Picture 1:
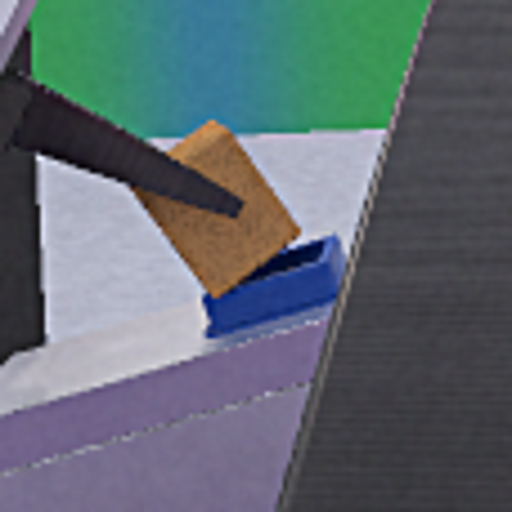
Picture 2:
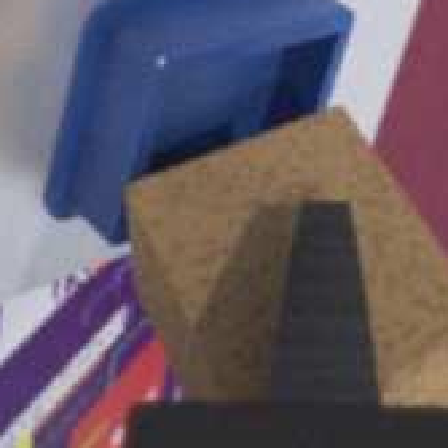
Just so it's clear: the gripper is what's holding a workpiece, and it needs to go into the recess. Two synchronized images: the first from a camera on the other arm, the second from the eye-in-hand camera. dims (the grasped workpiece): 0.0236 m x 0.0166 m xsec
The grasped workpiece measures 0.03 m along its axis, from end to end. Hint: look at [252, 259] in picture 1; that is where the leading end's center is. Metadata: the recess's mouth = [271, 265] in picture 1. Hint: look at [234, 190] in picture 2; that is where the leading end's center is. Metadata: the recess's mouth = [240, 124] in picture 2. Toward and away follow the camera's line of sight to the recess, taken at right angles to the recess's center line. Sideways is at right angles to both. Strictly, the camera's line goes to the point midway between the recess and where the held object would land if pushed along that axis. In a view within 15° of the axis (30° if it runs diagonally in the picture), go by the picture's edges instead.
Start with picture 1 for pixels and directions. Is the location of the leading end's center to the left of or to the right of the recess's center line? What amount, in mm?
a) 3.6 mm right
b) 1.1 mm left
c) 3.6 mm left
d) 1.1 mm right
c

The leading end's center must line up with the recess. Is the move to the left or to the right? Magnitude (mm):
Right, 3.6 mm

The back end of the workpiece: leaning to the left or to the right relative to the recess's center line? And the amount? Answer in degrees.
Left, 16°

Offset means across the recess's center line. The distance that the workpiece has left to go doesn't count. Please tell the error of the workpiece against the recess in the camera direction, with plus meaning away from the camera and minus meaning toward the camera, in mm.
-4.5 mm

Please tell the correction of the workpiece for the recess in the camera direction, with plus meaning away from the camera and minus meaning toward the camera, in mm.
+4.5 mm

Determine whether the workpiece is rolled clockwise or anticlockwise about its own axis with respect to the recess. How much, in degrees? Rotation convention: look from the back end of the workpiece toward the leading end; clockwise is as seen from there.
Anticlockwise, 21°

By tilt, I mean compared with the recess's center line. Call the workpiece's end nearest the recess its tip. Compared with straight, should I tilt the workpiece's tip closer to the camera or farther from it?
Closer to the camera.

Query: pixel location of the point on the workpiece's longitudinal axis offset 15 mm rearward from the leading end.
[213, 207]

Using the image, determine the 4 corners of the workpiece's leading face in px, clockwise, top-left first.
[205, 282], [283, 223], [300, 236], [218, 298]

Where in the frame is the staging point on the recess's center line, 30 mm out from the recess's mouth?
[228, 140]

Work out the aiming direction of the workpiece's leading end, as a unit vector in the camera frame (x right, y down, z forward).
[0.52, 0.81, 0.26]

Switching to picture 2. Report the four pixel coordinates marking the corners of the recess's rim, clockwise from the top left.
[170, 76], [340, 31], [299, 164], [130, 227]

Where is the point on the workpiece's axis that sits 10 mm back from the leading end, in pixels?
[276, 265]

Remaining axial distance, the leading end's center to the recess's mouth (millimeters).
3.6 mm

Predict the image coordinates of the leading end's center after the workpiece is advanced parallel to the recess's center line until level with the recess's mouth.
[212, 170]

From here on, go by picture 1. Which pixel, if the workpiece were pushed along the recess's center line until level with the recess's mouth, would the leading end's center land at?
[257, 274]
